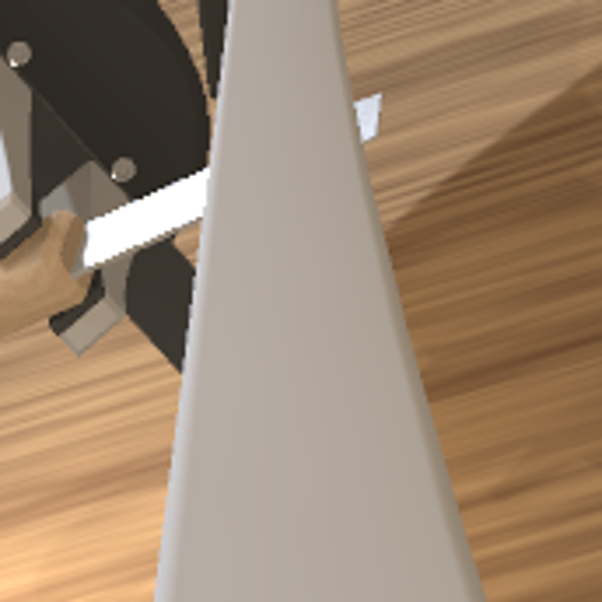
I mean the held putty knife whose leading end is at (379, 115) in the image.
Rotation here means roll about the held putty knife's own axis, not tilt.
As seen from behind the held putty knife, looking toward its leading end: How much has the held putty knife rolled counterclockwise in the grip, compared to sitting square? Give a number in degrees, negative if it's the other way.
-7
